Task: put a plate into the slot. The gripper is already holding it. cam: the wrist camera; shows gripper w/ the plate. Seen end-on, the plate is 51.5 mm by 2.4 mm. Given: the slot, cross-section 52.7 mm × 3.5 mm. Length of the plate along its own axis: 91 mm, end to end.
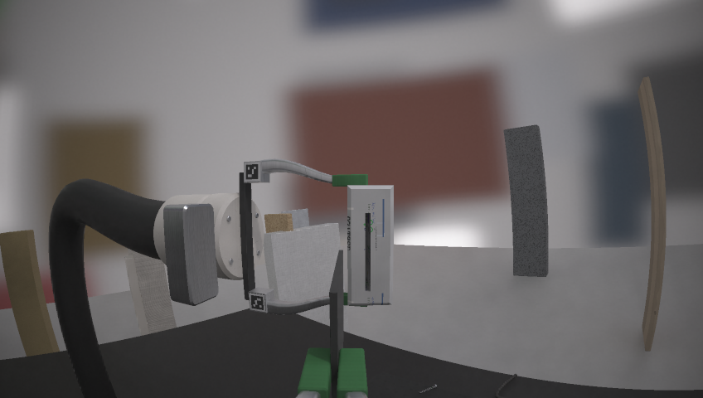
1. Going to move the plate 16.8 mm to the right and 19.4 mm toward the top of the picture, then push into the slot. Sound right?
No. Swing the plate's rear end 2 degrees toward the bottom of the picture, pivoting on its tip. Then make that move, and push it straight in.
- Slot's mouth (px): (367, 253)
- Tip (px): (341, 292)
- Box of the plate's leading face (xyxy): [339, 249, 343, 332]
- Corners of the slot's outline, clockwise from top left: (365, 213), (370, 213), (370, 291), (365, 291)
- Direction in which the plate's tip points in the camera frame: [-0.01, 0.02, 1.00]
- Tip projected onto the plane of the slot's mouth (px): (342, 281)
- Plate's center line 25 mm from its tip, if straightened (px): (340, 307)
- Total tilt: 2 degrees
